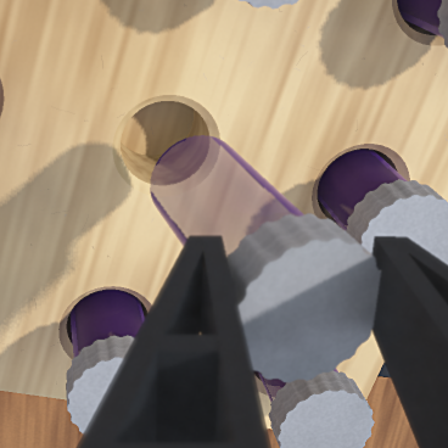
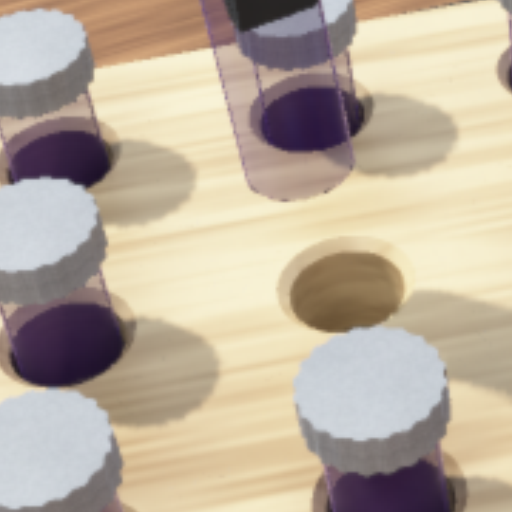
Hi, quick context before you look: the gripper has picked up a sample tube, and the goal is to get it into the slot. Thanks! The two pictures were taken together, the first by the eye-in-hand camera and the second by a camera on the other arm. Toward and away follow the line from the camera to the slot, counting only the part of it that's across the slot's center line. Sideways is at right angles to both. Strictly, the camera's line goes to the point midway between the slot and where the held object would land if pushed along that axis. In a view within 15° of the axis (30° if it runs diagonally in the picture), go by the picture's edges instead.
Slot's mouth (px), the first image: (166, 147)
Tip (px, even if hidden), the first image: (194, 178)
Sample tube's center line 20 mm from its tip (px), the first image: (236, 227)
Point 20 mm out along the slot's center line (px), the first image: (184, 185)
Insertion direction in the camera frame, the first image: [-0.14, -0.39, 0.91]
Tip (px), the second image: (301, 173)
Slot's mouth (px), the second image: (345, 283)
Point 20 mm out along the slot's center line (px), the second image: (330, 194)
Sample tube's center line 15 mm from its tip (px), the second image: (282, 91)
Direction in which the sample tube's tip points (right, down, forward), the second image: [0.14, 0.80, 0.58]
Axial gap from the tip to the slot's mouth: 26 mm
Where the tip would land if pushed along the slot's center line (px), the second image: (323, 289)
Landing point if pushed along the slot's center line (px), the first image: (170, 130)

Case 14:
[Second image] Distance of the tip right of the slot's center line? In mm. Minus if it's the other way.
-4

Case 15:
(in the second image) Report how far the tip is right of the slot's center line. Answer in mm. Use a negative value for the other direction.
-4

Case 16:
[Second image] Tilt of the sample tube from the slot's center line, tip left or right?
Right

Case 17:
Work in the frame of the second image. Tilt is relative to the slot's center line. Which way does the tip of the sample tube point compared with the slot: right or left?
Right

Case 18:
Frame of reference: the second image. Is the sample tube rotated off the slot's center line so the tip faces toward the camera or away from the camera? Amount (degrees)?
Toward, 8°

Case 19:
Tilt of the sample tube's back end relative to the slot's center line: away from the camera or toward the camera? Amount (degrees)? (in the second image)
Away, 8°

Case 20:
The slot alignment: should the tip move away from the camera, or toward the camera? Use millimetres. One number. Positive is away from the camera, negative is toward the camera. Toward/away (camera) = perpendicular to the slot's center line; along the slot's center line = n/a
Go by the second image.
0
